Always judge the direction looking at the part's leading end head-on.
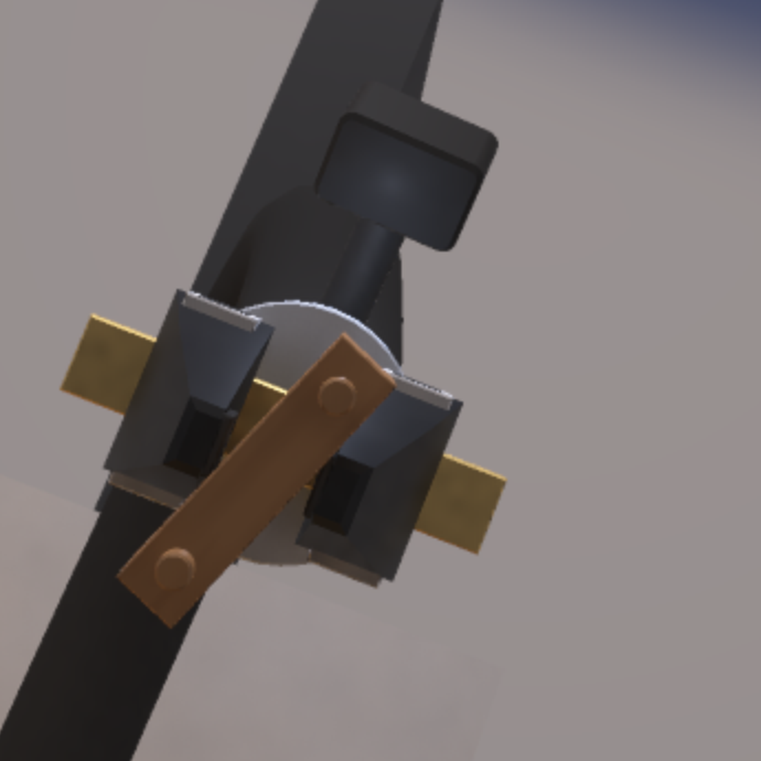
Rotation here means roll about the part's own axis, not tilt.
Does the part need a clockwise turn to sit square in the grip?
No
